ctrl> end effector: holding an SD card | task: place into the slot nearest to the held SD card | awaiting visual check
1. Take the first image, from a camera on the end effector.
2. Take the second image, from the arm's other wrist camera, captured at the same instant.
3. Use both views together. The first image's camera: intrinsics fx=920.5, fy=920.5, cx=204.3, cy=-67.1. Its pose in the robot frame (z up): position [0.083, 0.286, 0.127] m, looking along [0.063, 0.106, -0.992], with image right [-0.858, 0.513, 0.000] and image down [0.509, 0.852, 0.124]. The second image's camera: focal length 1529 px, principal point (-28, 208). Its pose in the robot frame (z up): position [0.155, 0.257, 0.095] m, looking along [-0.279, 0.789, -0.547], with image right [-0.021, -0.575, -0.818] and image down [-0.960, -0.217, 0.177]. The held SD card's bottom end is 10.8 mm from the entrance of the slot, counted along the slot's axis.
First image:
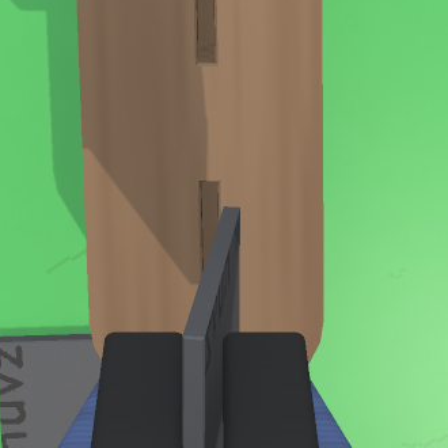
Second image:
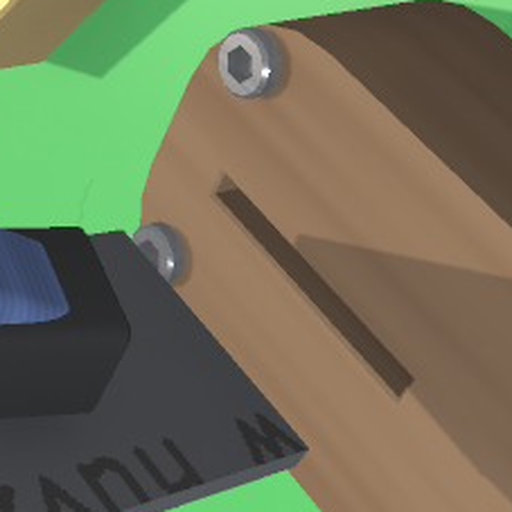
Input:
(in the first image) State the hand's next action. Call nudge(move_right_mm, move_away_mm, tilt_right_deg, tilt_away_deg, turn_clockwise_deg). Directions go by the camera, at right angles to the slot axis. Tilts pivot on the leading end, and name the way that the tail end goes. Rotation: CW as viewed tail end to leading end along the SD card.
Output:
nudge(-2.6, 1.2, 8, 2, -1)
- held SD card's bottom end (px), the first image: (231, 297)
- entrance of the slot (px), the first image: (211, 266)
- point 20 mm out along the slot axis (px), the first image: (212, 347)
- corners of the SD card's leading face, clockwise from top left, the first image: (223, 205), (240, 206), (239, 387), (223, 385)
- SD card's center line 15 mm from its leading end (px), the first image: (216, 361)
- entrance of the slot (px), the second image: (305, 281)
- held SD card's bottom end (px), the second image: (206, 342)
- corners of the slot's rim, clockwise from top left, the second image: (222, 173), (410, 378), (396, 398), (212, 194)
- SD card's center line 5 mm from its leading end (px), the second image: (164, 352)
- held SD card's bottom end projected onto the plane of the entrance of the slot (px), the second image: (302, 313)
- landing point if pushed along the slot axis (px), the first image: (229, 257)

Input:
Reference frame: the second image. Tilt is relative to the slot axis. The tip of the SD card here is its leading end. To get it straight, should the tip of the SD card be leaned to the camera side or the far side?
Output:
Lean it 8.0° to the camera side.
